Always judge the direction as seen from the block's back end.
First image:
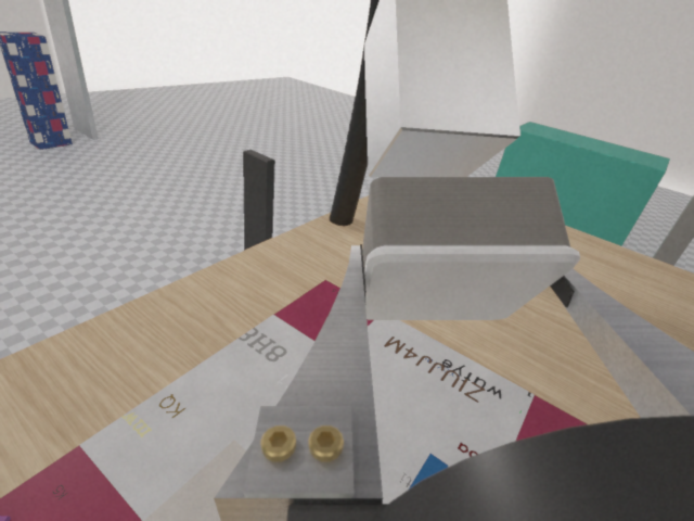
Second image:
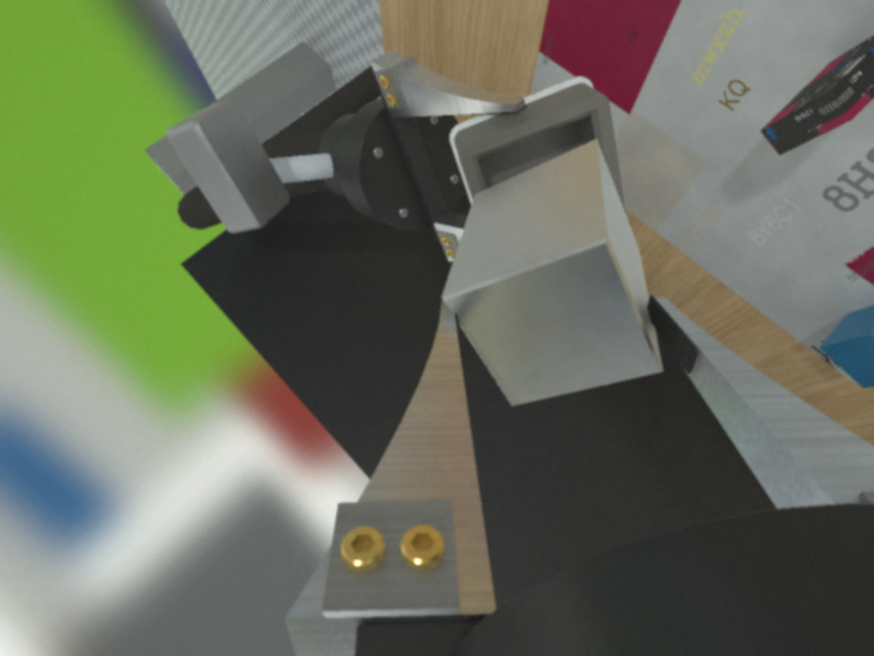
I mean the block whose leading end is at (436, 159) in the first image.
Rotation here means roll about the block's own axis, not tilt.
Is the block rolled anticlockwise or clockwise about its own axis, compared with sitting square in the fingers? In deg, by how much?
anticlockwise, 31°
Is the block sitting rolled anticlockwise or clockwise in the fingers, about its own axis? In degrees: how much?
anticlockwise, 31°
